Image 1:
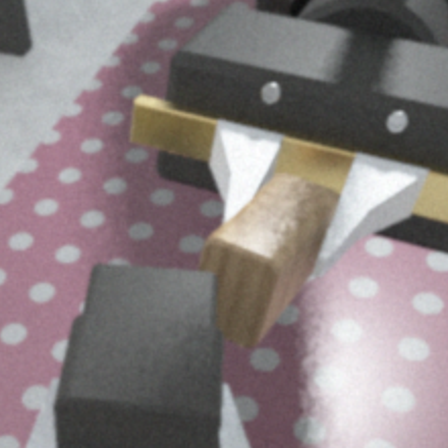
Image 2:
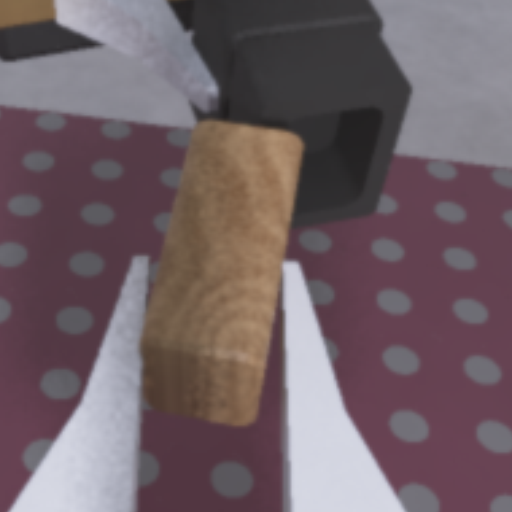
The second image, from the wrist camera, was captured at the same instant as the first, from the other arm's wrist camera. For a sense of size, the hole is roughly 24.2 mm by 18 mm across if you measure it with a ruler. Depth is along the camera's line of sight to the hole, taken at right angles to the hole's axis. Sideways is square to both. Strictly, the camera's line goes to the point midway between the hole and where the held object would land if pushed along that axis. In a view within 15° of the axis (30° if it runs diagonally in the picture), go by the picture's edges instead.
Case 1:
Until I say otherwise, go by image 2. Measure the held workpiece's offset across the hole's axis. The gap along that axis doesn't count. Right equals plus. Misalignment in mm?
-12 mm
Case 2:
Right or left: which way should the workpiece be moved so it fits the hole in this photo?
right
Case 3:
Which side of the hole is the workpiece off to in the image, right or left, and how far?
Left, 12 mm
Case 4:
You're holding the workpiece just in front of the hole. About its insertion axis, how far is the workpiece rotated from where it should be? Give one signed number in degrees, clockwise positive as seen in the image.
-2.4°
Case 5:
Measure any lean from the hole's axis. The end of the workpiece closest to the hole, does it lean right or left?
It leans right.
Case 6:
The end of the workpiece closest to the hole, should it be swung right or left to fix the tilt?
It should be swung left.
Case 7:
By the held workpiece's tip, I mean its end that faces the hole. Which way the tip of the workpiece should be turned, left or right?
It should be turned to the left.
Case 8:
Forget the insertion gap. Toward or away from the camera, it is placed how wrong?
Too much toward the camera
